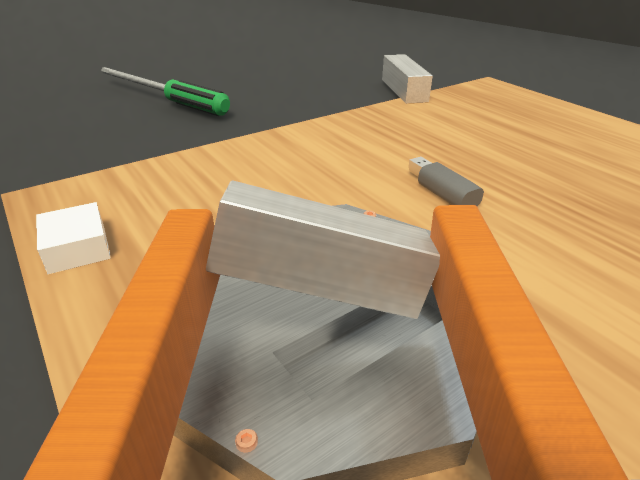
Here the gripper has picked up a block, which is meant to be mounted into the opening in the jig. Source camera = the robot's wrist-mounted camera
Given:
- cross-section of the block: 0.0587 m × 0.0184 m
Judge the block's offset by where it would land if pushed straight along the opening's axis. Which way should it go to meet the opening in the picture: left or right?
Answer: Right
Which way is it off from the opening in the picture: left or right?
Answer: Left
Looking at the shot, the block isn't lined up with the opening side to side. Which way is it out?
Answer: Left
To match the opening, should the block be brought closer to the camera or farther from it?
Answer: Farther
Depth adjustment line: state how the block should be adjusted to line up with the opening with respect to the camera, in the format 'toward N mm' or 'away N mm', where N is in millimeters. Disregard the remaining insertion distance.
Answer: away 2 mm
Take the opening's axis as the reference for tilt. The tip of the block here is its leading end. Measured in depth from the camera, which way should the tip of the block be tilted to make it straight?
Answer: Away from the camera
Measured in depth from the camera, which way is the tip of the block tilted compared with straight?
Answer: Toward the camera
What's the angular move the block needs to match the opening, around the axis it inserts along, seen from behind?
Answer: 36 degrees counterclockwise
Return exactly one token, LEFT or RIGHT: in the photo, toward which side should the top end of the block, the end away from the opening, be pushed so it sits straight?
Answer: LEFT
